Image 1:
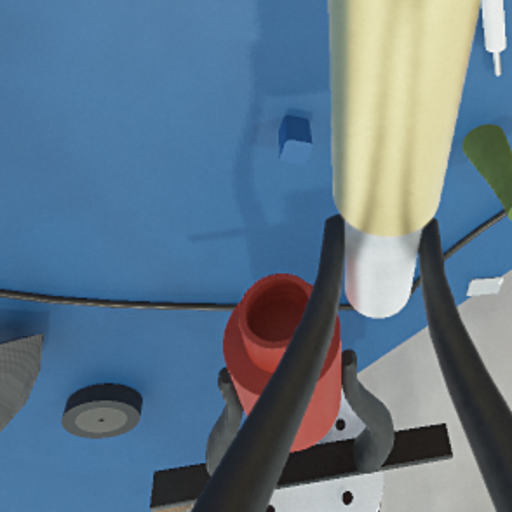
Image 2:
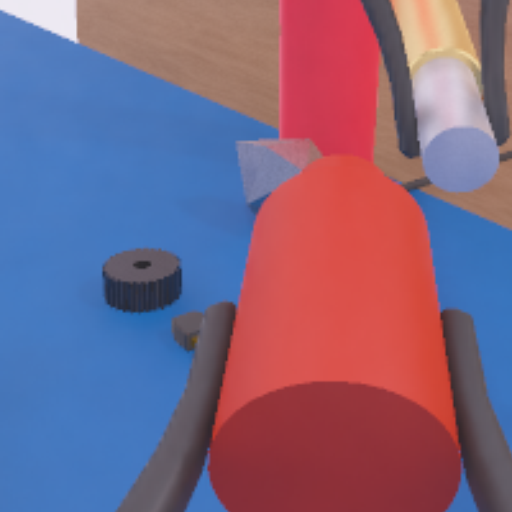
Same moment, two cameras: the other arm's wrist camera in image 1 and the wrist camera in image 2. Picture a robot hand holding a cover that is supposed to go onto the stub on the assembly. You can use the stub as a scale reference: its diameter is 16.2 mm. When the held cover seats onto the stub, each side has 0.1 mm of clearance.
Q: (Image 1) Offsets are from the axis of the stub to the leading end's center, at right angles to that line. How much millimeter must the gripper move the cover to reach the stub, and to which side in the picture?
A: 25.1 mm to the right

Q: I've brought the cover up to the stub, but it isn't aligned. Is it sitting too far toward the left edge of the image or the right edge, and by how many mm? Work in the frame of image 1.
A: The left edge, 25.1 mm

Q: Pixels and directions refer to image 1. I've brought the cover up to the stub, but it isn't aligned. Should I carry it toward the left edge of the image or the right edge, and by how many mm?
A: The right edge, 25.1 mm
